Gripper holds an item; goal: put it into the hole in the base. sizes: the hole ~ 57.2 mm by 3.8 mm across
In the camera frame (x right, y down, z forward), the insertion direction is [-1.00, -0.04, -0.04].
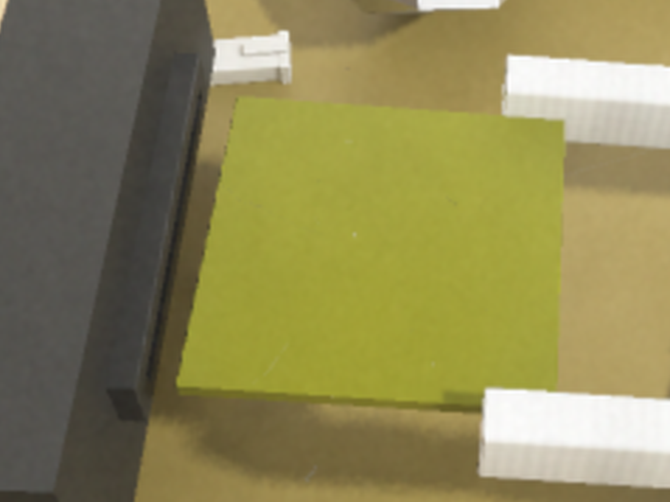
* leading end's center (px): (209, 235)
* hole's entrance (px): (176, 226)
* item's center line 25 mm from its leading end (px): (356, 245)
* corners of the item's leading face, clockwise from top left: (236, 96), (238, 106), (177, 394), (175, 386)
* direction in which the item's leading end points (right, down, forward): [-1.00, -0.07, -0.04]
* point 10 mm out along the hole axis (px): (233, 228)
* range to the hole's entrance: 26.3 cm
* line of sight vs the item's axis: 80 degrees
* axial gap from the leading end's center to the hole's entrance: 0.73 cm
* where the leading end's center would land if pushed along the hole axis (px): (165, 233)

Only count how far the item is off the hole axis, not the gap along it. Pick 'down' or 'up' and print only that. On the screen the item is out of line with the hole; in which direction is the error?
down

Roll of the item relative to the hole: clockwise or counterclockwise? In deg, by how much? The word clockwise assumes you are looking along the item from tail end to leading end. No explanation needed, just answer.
1 degree clockwise

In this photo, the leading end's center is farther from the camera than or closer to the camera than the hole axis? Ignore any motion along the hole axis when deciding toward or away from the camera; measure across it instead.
closer
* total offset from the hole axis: 0.85 cm
